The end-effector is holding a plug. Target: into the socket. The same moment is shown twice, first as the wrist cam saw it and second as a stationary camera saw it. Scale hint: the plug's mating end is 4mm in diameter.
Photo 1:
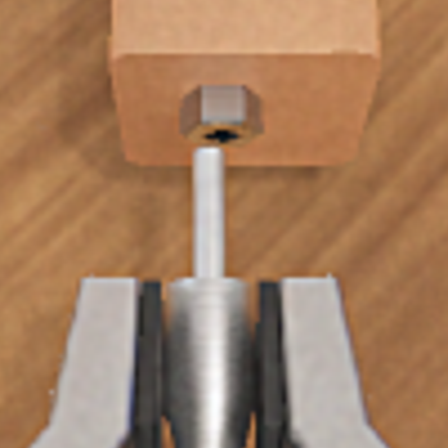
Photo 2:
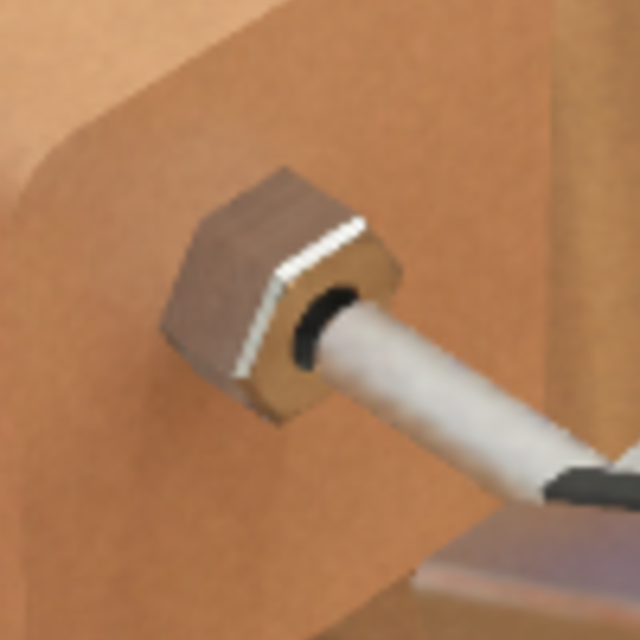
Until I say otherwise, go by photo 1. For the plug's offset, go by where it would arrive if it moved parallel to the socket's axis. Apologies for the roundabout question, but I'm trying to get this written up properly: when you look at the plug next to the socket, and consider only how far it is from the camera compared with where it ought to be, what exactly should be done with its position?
Move it farther from the camera

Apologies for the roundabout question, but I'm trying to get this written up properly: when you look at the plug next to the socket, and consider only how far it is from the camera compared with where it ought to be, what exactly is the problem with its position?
It's too close to the camera

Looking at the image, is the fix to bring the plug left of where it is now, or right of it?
The fix is to bring it right.

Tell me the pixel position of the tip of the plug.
(209, 148)

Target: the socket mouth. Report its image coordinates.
(221, 136)

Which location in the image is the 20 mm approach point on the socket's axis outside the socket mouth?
(222, 289)

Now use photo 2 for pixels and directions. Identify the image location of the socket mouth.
(325, 326)

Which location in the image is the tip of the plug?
(339, 336)

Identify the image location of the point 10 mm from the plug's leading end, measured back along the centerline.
(504, 446)

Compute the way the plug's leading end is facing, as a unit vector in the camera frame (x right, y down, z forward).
[-0.69, -0.49, 0.52]

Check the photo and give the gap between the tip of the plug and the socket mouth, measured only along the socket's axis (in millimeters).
2.4

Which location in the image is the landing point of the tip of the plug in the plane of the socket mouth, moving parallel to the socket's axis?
(300, 310)

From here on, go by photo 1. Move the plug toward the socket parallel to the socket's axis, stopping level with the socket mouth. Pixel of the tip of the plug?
(209, 130)
